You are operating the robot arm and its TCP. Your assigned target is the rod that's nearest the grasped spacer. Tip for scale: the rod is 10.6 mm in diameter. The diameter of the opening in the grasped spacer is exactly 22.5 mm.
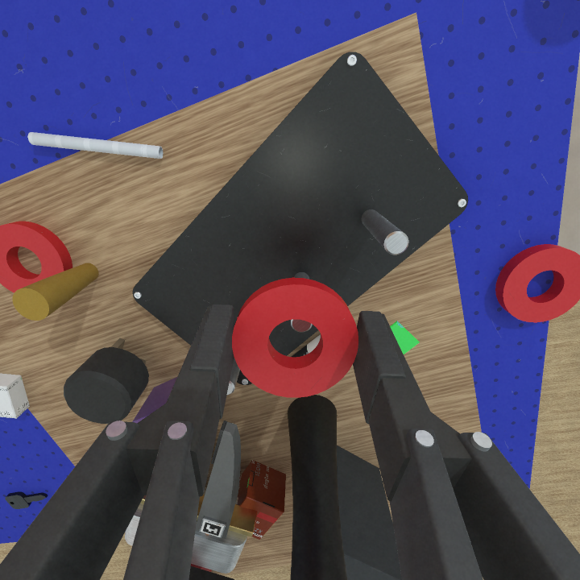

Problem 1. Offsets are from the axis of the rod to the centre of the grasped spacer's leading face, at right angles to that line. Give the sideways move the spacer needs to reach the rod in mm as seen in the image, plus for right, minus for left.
+3.0 mm
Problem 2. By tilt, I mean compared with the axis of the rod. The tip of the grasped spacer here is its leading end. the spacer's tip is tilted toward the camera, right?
no
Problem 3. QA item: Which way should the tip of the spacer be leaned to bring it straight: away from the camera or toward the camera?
The tip should be leaned 4° toward the camera.
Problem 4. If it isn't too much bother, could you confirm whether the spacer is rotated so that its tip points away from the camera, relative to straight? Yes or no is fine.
Yes
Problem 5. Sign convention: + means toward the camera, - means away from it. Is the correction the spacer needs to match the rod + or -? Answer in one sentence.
The correction is -.
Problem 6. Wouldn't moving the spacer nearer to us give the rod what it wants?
No
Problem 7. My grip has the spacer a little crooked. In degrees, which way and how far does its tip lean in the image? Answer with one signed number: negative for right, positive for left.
3°
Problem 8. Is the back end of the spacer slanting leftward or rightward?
It slants rightward.
